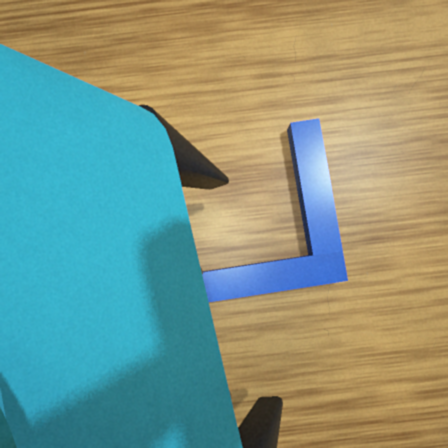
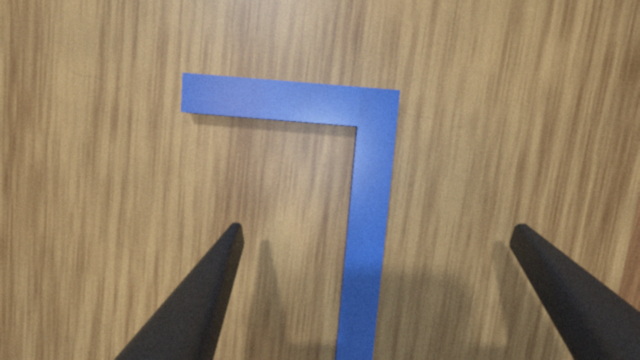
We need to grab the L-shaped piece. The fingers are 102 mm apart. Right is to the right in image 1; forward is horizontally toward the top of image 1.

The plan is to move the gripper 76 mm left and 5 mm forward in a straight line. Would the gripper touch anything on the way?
No.
